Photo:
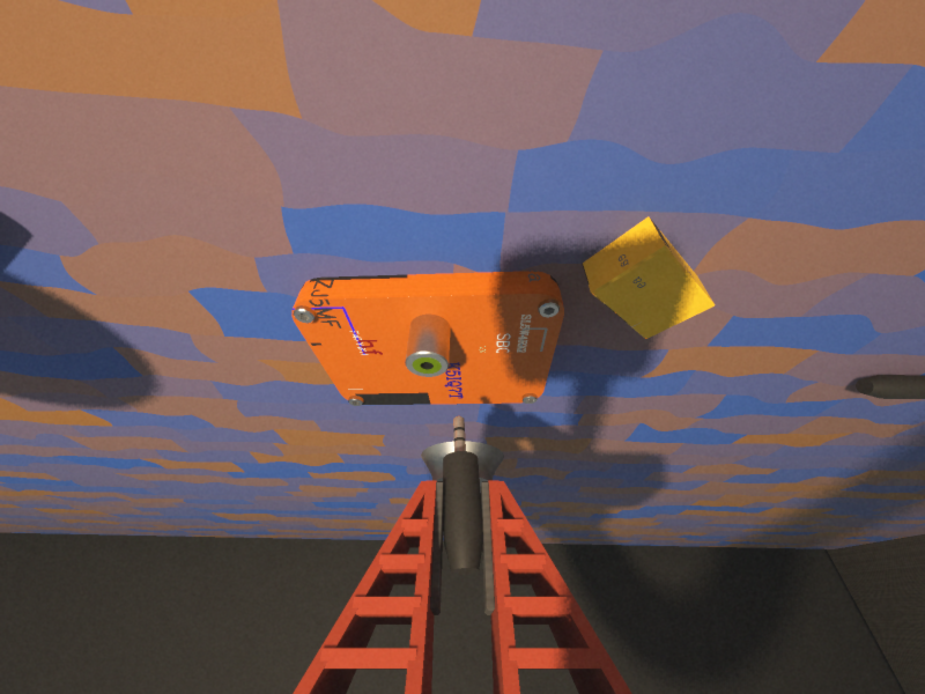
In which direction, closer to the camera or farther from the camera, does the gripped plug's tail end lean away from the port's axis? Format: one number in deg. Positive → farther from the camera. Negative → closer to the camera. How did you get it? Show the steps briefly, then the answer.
Tip at (458, 418)
30 mm back along its center line: (462, 517)
If it were straight, that would be at (456, 521)
The difference has a component of 3.1 px closer to the camera
At about 0.86 px/mm, that's 3.1 / 0.86 = 3.6 mm
Its tail end leans asin(3.6 / 30) = 7° that way, so its tip points farther from the camera
Final answer: -7
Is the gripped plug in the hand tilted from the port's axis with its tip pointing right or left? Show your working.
Tip at (458, 418)
30 mm back along its center line: (462, 517)
If it were straight, that would be at (456, 521)
The difference has a component of 5.1 px right
At about 3.8 px/mm, that's 5.1 / 3.8 = 1.3 mm
Its tail end leans asin(1.3 / 30) = 2° that way, so its tip points left
Final answer: left
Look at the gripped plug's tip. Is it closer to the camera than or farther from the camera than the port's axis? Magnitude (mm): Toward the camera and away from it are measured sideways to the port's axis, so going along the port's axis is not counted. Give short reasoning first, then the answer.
Tip at (458, 418), port at (426, 365)
Gap along the axis ≈ 9.5 mm
Pushed straight in, it lands at (459, 392)
Its miss has a component of 25.0 px farther from the camera
Scale that way ≈ 1.68 px/mm
Offset = 25.0 / 1.68 = 14.9 mm
Final answer: 14.9 mm farther
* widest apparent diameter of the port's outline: 13 px
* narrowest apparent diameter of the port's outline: 7 px
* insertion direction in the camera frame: [0.01, -0.79, 0.61]
